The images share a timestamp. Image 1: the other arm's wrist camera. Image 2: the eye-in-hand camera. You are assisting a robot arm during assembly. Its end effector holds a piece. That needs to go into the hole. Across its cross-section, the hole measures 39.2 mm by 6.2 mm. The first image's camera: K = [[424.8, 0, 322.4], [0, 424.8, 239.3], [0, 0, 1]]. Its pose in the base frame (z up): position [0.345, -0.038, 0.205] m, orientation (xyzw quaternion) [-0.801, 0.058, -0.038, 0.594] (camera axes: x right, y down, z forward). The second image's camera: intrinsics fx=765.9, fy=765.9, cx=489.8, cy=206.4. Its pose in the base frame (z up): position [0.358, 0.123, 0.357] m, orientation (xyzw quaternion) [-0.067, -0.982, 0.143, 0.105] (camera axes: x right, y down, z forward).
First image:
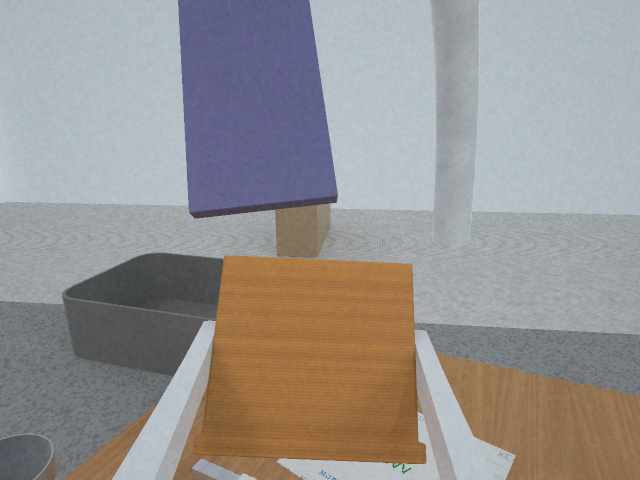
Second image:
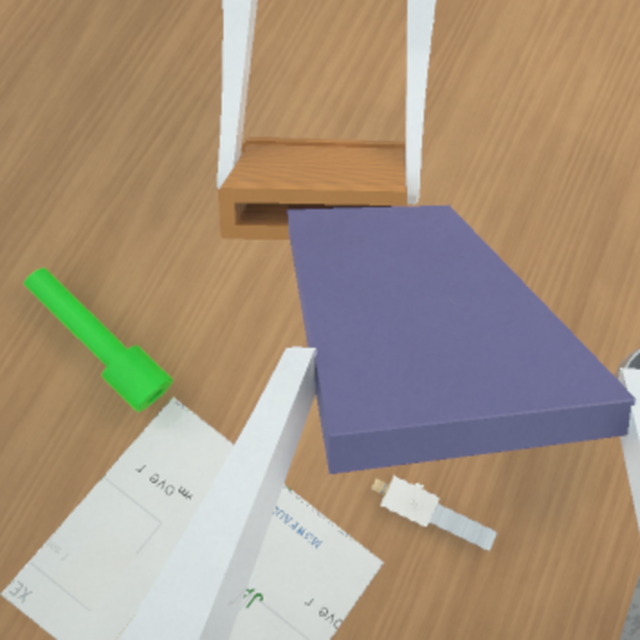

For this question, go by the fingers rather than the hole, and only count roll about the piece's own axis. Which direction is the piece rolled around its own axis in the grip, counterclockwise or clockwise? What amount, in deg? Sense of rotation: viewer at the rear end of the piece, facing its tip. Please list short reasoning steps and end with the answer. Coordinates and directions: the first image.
Across its tip, its midline runs from (191, 216) to (337, 199)
Square in the fingers, that would run from (192, 216) to (337, 199)
So it's rolled about 1° counterclockwise
=> Counterclockwise, 1 deg

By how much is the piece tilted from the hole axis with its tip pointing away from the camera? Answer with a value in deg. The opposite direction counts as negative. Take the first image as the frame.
+5

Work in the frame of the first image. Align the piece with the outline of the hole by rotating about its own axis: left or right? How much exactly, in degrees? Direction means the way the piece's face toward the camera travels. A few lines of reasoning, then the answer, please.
Across its tip, its midline runs from (191, 216) to (337, 199)
Matched to the hole, that would run from (191, 216) to (337, 199)
So it's rolled about 0°
=> 0 deg

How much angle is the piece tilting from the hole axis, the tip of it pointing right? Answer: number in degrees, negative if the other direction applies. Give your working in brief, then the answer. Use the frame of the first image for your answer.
Tip at (265, 207)
50 mm back along its center line: (249, 46)
If it were straight, that would be at (279, 56)
The difference has a component of 30.0 px left
At about 3.41 px/mm, that's 30.0 / 3.41 = 8.8 mm
Its rear end leans asin(8.8 / 50) = 10° that way, so its tip points right
=> +10

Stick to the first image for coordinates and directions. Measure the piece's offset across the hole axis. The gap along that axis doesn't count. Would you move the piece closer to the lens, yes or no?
No

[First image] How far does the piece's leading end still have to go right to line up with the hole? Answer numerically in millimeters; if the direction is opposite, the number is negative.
+14.8

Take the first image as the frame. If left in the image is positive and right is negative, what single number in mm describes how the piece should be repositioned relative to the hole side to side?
-14.8 mm
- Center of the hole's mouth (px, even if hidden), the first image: (318, 267)
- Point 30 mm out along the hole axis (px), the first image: (322, 166)
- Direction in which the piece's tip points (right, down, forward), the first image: [0.13, 0.96, -0.25]
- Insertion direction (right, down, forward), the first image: [-0.04, 0.94, -0.35]
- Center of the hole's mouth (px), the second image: (314, 215)
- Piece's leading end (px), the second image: (370, 217)
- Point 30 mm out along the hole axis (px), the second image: (301, 263)
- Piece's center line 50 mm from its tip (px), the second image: (412, 292)
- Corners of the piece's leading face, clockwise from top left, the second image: (287, 209), (449, 204), (448, 225), (288, 231)
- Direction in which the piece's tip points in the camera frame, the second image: [-0.29, -0.25, 0.92]
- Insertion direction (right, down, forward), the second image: [-0.12, -0.34, 0.93]
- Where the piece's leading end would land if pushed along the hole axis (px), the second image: (372, 198)
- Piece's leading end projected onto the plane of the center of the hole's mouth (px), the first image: (260, 259)

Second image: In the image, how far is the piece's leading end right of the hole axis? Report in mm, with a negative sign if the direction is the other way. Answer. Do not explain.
+13.5

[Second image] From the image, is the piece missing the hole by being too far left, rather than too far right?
No

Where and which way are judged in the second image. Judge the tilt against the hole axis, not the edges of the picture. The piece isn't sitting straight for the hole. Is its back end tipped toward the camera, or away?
Toward

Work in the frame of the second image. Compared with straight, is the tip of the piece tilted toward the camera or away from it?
The tip is tilted 7° away from the camera.
